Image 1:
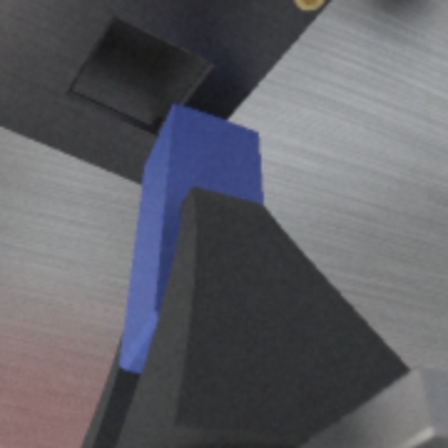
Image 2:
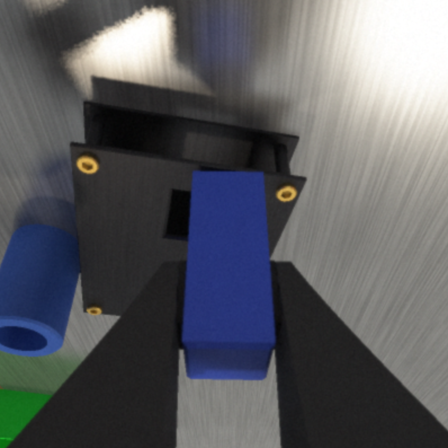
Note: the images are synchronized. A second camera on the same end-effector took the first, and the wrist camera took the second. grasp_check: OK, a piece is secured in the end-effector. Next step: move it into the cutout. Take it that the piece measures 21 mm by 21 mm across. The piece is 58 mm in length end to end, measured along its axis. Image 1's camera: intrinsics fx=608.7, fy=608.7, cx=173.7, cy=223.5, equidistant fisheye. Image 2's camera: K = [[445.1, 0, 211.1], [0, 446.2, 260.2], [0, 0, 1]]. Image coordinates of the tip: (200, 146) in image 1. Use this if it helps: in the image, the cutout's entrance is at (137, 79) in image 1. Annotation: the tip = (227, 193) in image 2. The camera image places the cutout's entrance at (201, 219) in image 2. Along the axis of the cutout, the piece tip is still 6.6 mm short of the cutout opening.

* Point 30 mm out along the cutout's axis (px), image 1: (127, 169)
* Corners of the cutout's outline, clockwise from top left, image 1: (115, 19), (209, 65), (157, 132), (70, 94)
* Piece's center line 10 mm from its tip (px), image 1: (199, 174)
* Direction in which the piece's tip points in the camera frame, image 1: [0.06, -0.74, 0.67]
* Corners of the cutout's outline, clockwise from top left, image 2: (172, 190), (241, 200), (226, 244), (165, 236)
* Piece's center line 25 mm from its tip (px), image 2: (227, 257)
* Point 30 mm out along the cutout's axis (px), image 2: (199, 288)
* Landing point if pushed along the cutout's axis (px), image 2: (226, 179)
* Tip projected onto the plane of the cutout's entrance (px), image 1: (200, 128)
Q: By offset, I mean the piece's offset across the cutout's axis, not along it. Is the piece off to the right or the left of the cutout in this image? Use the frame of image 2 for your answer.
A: The right
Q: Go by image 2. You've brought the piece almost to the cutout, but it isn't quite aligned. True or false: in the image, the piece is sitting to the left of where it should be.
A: False
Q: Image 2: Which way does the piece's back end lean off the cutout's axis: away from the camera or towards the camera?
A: Away
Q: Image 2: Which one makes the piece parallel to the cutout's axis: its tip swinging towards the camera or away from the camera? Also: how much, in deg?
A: 2.3° away
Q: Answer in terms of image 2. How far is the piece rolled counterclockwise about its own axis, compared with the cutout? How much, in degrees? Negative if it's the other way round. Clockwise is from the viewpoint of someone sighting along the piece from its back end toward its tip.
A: 10.5
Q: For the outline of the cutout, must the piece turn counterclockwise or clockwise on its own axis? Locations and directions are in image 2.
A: Clockwise
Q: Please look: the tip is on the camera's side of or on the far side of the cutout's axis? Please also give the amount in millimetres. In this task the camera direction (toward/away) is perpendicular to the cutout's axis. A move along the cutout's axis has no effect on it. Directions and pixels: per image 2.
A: 19 mm to the camera's side
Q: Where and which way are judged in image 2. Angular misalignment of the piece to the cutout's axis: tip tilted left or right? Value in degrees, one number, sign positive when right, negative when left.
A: 0.6
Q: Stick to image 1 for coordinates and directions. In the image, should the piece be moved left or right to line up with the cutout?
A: Left
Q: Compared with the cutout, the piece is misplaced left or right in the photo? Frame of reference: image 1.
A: Right
